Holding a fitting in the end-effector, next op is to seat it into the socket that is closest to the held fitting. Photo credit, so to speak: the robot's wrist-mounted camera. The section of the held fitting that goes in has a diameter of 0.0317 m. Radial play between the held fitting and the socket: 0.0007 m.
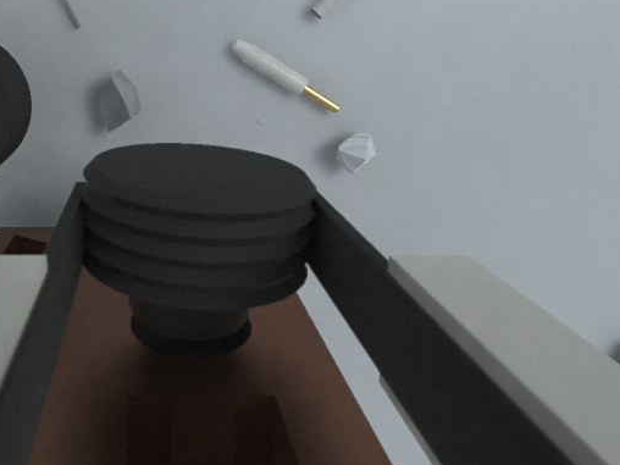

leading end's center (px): (188, 308)
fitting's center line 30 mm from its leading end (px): (196, 199)
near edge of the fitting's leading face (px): (187, 339)
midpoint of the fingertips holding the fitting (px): (191, 212)
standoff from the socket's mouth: 7 mm
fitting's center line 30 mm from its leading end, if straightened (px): (189, 199)
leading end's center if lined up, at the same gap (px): (190, 299)
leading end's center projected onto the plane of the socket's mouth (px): (187, 331)
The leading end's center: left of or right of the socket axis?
left
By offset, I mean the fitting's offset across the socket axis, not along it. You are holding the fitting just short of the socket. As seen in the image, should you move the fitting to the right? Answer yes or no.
Yes
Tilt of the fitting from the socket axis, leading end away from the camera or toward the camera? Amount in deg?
0 degrees
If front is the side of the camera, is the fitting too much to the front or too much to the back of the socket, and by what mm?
Too much to the front, 5 mm.
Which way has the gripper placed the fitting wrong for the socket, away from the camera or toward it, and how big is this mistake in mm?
Toward the camera, 5 mm.
